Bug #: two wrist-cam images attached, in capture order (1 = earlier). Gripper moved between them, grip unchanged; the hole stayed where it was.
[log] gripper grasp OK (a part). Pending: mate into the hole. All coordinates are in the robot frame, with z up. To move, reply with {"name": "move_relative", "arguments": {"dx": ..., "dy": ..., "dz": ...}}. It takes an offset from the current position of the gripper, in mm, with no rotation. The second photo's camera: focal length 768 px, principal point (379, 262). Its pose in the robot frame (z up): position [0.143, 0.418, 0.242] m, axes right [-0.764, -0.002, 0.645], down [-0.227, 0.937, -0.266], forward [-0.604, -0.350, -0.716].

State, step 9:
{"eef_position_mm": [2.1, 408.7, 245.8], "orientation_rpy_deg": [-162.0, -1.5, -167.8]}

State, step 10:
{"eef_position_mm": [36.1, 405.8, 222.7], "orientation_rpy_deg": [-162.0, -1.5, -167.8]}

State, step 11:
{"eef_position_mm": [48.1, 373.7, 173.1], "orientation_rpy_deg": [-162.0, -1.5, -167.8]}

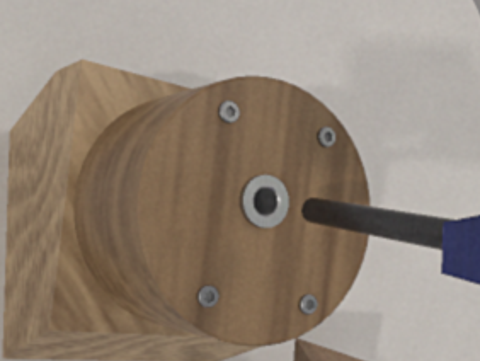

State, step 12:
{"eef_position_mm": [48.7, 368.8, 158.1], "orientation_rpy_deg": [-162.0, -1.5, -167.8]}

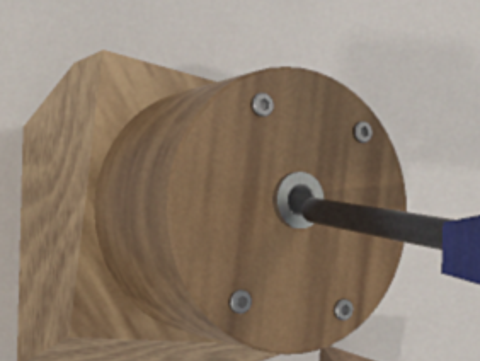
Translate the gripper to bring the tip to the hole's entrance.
{"name": "move_relative", "arguments": {"dx": 0.6, "dy": -3.9, "dz": -4.2}}
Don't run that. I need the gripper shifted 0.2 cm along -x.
{"name": "move_relative", "arguments": {"dx": -2.0, "dy": 0.0, "dz": 0.0}}
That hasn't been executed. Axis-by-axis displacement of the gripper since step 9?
[46.6, -39.9, -87.7]
